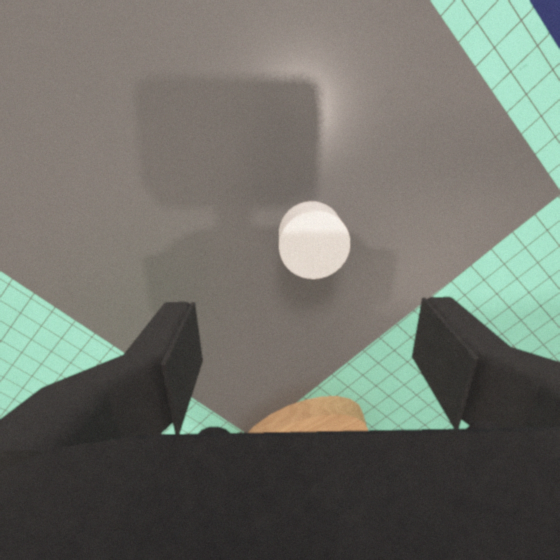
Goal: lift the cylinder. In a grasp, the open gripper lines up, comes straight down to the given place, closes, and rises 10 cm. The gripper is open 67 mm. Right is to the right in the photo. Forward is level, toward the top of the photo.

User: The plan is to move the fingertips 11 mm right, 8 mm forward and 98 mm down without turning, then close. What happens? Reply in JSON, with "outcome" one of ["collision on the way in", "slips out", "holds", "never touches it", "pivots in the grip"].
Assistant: {"outcome": "holds"}

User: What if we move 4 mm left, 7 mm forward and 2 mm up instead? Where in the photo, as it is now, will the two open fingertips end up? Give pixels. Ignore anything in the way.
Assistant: [183, 314] and [410, 310]

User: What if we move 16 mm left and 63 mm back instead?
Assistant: [174, 471] and [348, 467]

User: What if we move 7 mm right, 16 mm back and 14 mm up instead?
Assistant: [217, 404] and [447, 400]
